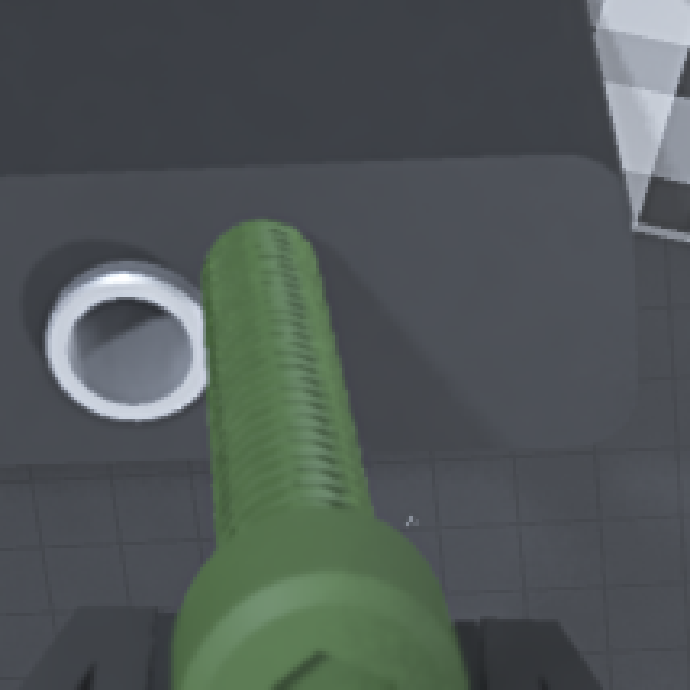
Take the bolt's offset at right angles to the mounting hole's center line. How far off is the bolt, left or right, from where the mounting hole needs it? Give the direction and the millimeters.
9.9 mm right

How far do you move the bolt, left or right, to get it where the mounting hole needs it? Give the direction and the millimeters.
9.9 mm left

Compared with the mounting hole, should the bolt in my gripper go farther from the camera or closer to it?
It should go farther from the camera.

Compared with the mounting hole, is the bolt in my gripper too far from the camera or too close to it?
It's too close to the camera.

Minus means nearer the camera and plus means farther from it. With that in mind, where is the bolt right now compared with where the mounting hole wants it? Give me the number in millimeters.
-13.7 mm

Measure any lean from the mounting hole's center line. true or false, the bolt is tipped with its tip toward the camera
false

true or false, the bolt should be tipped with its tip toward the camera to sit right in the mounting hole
true

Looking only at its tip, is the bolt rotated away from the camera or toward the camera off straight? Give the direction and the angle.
Away from the camera, 16.4°

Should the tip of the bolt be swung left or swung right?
It should be swung right.

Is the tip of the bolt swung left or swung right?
It's swung left.
